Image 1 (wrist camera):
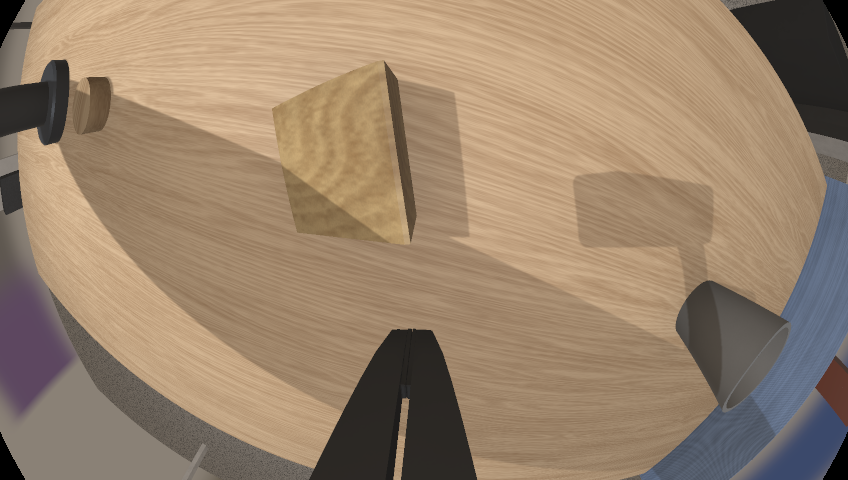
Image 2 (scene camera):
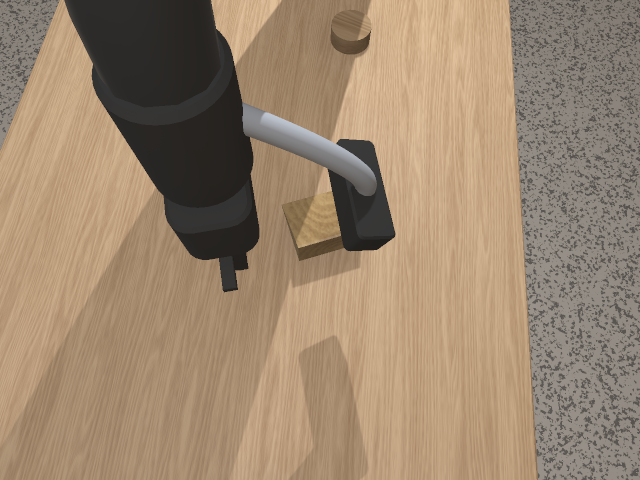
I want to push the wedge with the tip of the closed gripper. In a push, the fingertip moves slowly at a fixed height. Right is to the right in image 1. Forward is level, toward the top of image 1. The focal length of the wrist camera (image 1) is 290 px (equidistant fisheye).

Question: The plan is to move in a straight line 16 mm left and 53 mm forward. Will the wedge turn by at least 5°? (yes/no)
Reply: no

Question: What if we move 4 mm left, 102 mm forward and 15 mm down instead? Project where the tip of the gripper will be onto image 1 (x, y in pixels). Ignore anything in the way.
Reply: (402, 90)
